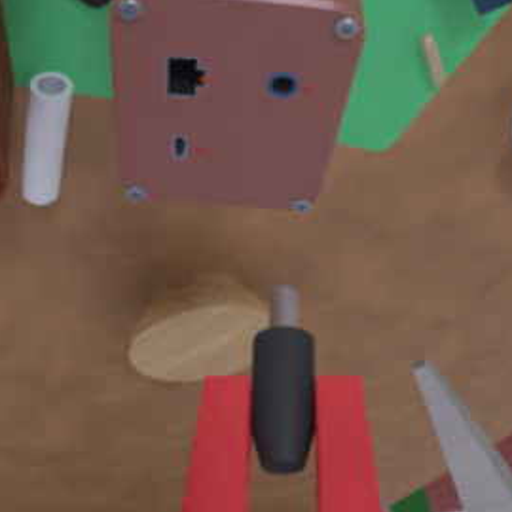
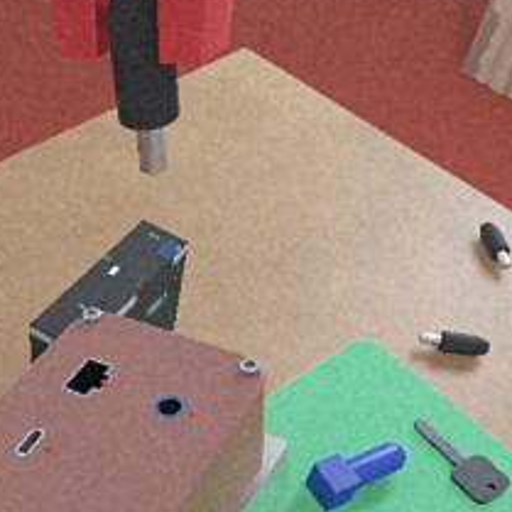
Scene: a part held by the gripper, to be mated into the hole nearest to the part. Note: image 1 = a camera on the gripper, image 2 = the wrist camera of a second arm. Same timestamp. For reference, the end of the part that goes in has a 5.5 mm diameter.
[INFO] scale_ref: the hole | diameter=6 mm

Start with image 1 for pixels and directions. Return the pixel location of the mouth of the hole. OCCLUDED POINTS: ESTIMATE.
[283, 85]
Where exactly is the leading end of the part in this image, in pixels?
[283, 291]
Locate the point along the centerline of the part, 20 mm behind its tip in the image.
[283, 385]
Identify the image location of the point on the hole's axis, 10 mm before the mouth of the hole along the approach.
[282, 111]
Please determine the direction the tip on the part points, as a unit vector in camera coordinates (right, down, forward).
[0.00, -0.91, 0.42]
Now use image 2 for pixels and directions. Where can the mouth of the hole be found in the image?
[169, 406]
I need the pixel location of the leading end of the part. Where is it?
[154, 170]
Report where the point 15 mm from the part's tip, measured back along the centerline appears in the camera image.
[146, 93]
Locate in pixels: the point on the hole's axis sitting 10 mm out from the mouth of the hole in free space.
[166, 377]
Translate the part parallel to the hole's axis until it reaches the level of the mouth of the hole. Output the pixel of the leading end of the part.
[175, 400]
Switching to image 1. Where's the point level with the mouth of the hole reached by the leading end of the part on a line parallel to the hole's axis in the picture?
[285, 78]
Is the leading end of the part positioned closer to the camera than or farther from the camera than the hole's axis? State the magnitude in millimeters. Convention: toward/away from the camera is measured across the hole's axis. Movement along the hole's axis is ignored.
2 mm closer
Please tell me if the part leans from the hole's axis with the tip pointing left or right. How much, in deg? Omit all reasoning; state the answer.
0 degrees
